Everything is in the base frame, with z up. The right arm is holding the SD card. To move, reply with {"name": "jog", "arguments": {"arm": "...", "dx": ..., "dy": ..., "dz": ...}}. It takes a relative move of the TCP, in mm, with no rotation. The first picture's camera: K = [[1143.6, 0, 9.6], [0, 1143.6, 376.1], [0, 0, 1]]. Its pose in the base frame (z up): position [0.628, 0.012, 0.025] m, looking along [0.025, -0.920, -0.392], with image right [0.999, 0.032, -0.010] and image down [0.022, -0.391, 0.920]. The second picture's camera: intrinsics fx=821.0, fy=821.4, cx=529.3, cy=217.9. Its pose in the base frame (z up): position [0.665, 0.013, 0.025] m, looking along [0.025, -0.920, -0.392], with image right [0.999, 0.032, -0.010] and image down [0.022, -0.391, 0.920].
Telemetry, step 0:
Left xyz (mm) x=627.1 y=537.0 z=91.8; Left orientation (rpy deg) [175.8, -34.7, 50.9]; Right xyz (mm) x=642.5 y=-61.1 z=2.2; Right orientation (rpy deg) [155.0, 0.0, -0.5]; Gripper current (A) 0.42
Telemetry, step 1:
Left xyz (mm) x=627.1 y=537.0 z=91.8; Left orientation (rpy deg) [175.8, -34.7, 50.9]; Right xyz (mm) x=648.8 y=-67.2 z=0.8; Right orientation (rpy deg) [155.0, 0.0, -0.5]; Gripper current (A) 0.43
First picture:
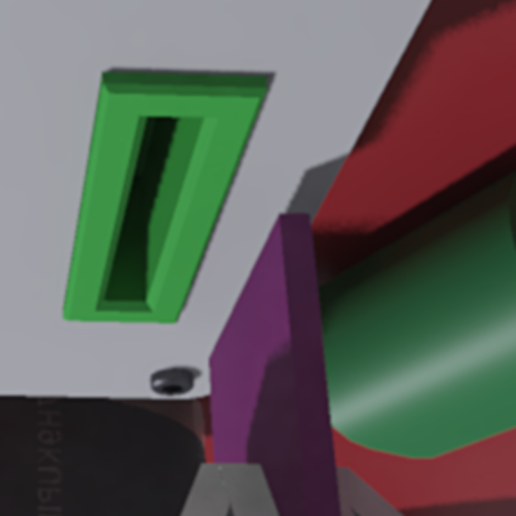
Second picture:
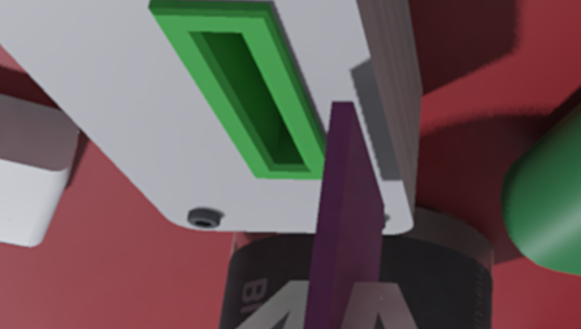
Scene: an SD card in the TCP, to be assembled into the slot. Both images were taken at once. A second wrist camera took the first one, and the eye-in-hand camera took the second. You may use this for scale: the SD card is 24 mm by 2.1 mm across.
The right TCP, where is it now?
x=648.8 y=-67.2 z=0.8

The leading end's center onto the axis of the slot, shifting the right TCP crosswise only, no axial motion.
{"name": "jog", "arguments": {"arm": "right", "dx": -9.1, "dy": 7.3, "dz": 0.0}}

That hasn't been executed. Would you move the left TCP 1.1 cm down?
{"name": "jog", "arguments": {"arm": "left", "dx": 0.0, "dy": 0.0, "dz": -11.0}}

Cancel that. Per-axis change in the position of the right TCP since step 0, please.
x=6.3 y=-6.1 z=-1.4
